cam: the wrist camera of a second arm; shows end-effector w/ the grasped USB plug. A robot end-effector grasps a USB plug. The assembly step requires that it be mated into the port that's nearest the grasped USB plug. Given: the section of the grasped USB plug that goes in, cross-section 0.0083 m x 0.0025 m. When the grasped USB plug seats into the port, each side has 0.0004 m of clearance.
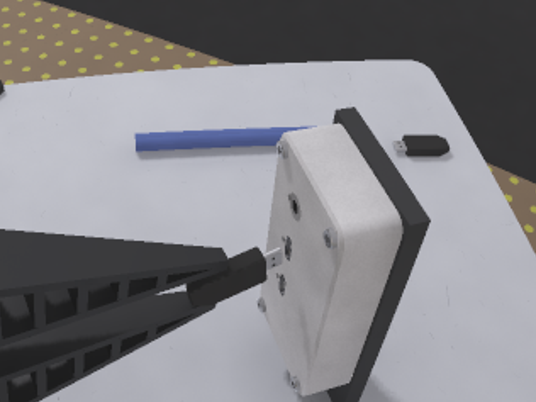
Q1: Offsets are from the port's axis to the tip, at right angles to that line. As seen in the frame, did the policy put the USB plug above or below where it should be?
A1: Below
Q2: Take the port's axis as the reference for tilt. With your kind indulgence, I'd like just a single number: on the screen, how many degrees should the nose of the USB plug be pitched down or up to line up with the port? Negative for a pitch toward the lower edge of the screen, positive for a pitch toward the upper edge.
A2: -11°
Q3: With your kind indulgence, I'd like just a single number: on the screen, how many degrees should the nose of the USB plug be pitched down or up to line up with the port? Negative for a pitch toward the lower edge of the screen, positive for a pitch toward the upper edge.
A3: -11°
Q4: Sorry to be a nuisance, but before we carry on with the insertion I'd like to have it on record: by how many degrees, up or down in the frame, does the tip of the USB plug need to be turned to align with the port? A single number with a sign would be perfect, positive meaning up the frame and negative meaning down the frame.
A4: -11°
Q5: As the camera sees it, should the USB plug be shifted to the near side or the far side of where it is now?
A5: the far side
